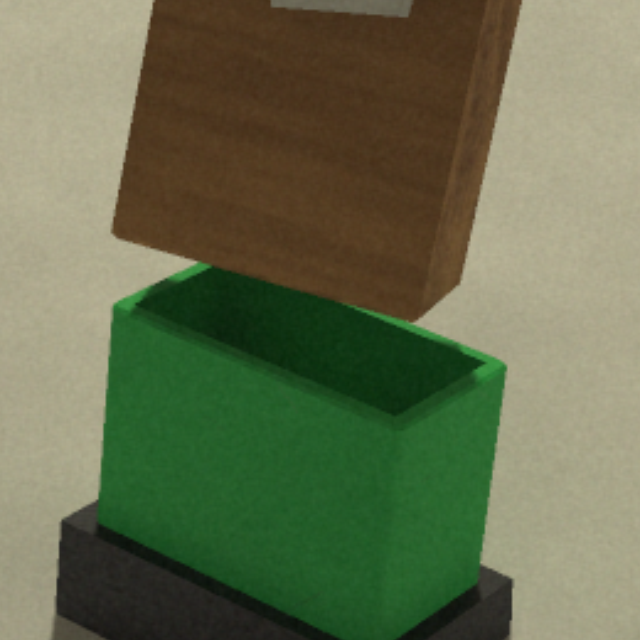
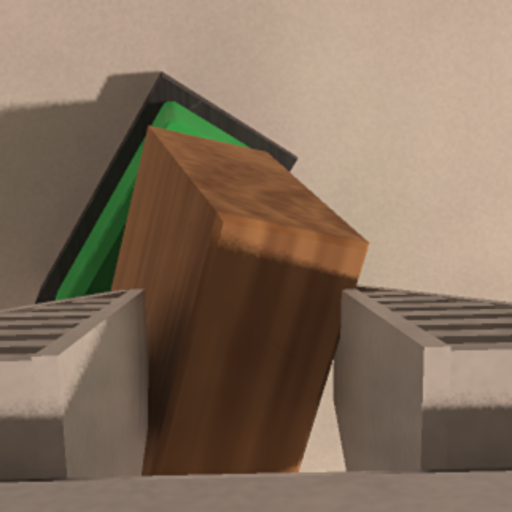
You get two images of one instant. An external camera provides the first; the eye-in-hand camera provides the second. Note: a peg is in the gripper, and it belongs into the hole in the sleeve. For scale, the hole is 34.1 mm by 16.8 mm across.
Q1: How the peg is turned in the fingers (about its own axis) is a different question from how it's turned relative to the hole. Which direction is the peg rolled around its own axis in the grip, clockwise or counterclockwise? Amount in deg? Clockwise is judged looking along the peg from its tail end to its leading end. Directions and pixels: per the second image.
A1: 16° clockwise
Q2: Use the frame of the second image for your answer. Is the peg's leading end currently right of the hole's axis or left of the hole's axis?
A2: Right
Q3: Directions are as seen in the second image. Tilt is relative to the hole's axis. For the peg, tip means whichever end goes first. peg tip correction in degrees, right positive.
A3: 9
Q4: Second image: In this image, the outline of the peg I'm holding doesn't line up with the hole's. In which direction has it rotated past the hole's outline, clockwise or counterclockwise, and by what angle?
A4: Counterclockwise, 17°.
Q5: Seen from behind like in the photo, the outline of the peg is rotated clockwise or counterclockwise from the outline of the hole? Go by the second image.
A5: counterclockwise
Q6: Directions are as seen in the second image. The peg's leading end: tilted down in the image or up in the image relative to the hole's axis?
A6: Up
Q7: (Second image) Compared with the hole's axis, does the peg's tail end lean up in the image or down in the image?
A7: Down
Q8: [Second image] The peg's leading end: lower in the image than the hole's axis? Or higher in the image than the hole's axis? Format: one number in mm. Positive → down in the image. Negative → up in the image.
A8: -3.2
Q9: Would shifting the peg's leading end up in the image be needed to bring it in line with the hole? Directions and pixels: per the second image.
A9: No
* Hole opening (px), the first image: (309, 333)
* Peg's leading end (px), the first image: (286, 264)
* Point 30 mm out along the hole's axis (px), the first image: (336, 68)
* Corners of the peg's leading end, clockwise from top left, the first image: (118, 239), (169, 210), (450, 289), (412, 323)
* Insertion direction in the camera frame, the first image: [-0.10, 0.90, 0.41]
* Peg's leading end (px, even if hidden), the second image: (177, 258)
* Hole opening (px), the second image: (166, 269)
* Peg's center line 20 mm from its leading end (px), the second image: (207, 308)
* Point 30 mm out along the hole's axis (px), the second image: (170, 327)
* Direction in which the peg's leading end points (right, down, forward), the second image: [-0.22, -0.43, 0.87]
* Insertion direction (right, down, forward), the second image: [-0.07, -0.36, 0.93]
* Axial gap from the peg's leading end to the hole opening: 6.9 mm
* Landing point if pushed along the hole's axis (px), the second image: (176, 247)
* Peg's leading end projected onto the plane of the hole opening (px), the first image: (280, 323)
